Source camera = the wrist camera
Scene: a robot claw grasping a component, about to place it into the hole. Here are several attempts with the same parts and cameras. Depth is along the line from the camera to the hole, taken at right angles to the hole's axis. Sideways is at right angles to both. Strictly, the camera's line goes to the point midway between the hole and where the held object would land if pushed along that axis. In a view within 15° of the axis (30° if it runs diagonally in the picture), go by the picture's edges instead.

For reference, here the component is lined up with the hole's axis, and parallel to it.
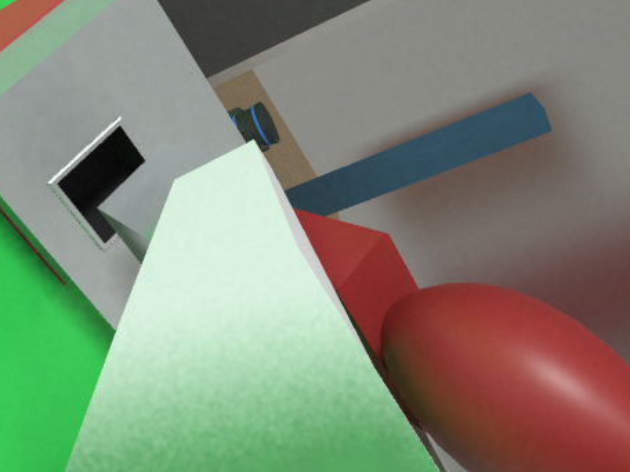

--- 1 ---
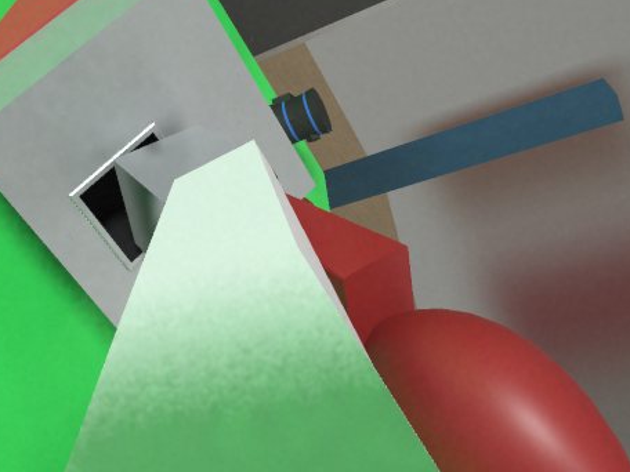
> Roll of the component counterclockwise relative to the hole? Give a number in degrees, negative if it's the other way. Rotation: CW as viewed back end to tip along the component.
-19
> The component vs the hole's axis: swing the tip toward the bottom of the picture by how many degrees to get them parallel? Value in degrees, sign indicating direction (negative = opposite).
3
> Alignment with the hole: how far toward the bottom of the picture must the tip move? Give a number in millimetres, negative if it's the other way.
5.6
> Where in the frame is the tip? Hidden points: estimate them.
(164, 182)
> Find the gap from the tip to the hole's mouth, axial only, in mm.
1.2 mm

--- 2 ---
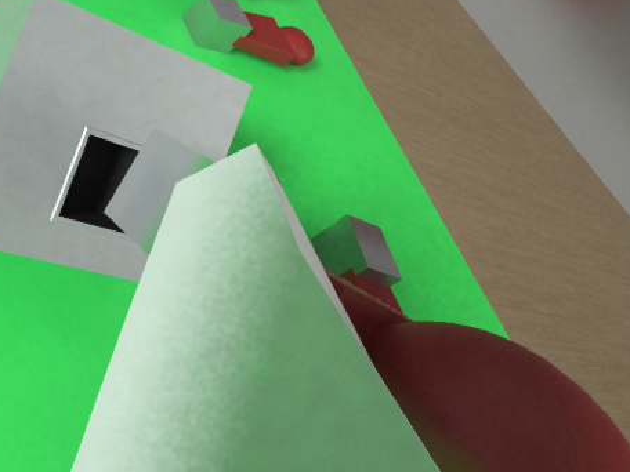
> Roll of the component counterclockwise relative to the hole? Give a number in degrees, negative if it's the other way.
-9
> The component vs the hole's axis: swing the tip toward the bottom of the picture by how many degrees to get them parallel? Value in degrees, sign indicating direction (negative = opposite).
4
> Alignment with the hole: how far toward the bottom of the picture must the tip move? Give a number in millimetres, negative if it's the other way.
5.9
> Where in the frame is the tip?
(162, 187)
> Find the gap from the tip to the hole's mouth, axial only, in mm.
21.2 mm

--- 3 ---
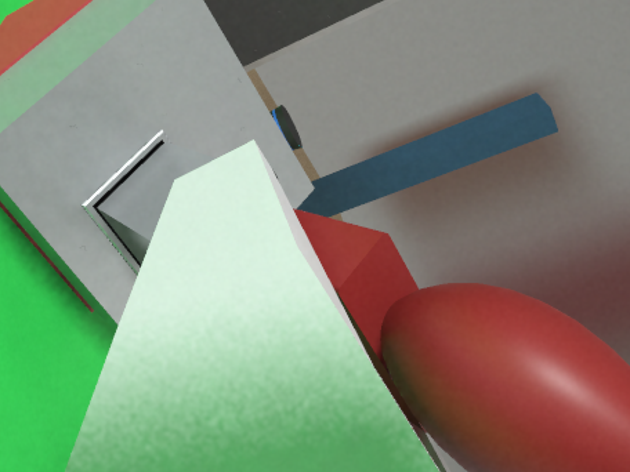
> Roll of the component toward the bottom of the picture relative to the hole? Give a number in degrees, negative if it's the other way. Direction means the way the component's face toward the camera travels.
0
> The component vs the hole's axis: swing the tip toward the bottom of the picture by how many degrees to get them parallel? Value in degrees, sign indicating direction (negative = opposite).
0
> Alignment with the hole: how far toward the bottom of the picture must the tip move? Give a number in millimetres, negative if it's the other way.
0.1
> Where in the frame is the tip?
(154, 206)
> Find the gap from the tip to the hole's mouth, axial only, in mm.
0.9 mm
